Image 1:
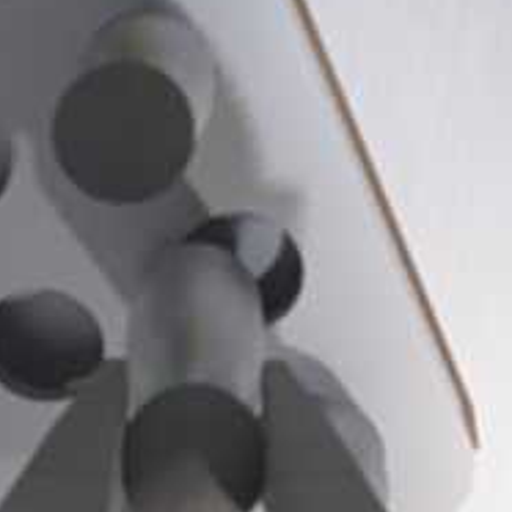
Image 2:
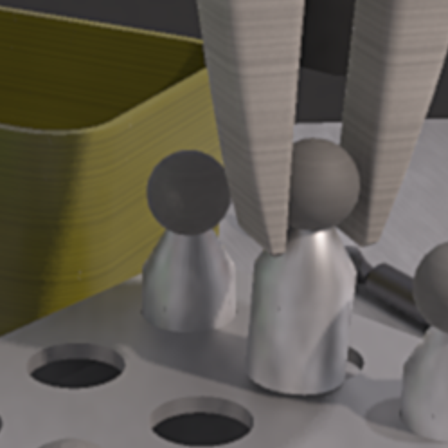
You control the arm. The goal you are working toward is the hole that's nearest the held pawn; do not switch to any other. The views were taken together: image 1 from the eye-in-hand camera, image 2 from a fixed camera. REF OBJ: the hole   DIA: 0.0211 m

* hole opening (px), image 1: (239, 273)
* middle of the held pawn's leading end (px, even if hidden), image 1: (195, 301)
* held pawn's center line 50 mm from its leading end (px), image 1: (192, 503)
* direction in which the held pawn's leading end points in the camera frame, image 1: [-0.01, -0.25, 0.97]
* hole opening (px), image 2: (313, 361)
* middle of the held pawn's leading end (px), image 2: (294, 373)
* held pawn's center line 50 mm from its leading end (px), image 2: (316, 146)
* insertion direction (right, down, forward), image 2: [0.02, 0.91, 0.42]
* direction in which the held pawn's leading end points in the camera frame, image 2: [-0.04, 0.92, 0.40]
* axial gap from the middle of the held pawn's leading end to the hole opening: 0.8 mm
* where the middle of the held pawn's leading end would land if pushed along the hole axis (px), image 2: (294, 377)
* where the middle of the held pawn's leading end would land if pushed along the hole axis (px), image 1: (196, 299)
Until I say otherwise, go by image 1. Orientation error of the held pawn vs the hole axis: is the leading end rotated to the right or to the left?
left
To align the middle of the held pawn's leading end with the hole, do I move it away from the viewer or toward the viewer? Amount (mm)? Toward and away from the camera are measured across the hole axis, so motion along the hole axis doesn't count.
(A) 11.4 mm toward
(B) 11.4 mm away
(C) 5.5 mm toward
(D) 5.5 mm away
C
